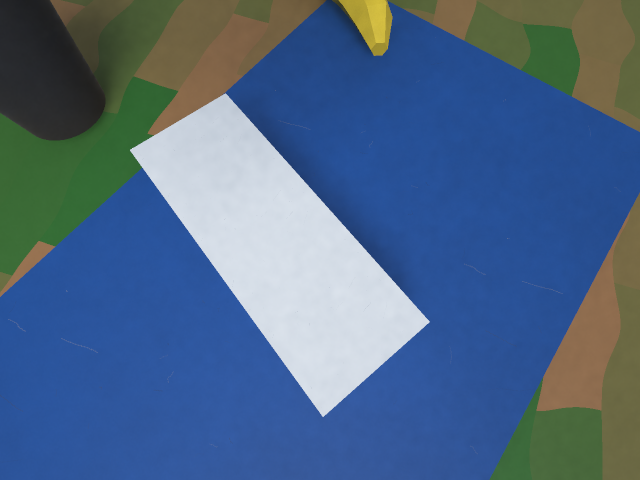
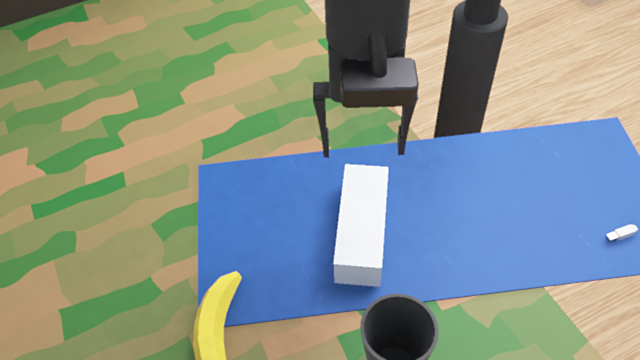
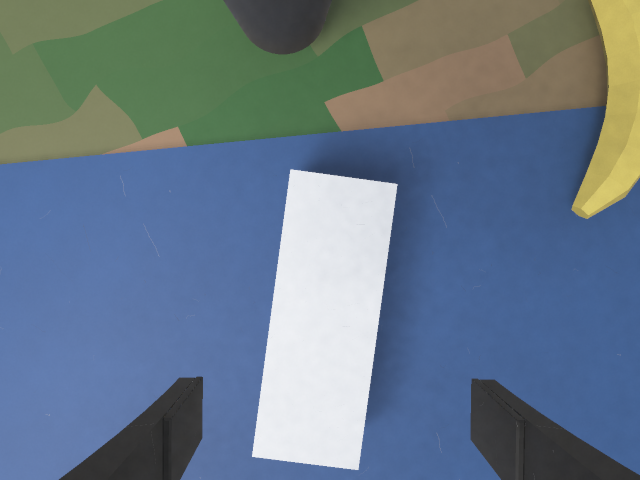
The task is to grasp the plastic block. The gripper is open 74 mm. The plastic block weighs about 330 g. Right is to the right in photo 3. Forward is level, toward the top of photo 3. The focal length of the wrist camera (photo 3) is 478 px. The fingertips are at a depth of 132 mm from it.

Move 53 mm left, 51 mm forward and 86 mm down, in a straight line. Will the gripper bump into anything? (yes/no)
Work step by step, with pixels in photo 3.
Path of the gripper's tip: (337, 407) to (210, 226)
Height above the table: 157 mm to 71 mm
Nothing is in the way.
Answer: no

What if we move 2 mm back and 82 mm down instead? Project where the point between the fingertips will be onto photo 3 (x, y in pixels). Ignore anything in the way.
(327, 345)

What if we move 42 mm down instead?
(331, 365)
